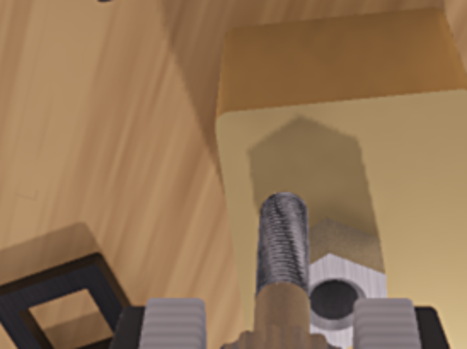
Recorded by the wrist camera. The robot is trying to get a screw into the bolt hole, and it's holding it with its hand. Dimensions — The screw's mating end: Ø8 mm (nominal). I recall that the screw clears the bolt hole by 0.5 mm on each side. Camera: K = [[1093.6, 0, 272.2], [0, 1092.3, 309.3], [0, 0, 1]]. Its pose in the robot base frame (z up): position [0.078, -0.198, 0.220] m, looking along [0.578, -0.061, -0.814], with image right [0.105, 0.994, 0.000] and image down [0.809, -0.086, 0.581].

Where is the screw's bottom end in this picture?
[283, 212]
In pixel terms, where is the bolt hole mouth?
[334, 304]
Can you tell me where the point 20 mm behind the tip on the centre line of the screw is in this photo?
[282, 275]
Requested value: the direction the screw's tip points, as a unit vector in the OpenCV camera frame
[0.02, -0.54, 0.84]
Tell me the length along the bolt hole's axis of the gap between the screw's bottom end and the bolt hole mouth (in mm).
7.5
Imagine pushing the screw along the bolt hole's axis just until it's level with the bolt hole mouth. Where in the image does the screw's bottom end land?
[283, 189]
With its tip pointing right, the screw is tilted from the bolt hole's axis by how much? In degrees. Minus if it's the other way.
+0.7
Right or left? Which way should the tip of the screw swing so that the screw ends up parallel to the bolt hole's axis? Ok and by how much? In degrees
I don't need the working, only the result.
0.7° left
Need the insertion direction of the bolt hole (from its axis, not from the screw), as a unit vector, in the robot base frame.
[0.00, 0.00, -1.00]
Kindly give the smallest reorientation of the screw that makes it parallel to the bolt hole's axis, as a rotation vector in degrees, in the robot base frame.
[-1, 3, 0]
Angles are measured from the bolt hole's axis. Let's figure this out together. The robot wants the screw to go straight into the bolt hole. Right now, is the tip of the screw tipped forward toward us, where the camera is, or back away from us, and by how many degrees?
Back away from us, 2.9 degrees.
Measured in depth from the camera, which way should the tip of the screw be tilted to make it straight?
Toward the camera
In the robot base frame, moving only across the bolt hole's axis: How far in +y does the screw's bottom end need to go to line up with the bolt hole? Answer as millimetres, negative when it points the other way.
+6.8
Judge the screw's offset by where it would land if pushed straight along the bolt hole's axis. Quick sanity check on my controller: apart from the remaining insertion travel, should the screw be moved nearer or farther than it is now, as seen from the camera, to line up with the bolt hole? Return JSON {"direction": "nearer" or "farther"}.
{"direction": "farther"}
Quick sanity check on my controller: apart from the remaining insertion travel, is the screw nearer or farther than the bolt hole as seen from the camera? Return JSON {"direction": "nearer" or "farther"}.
{"direction": "nearer"}
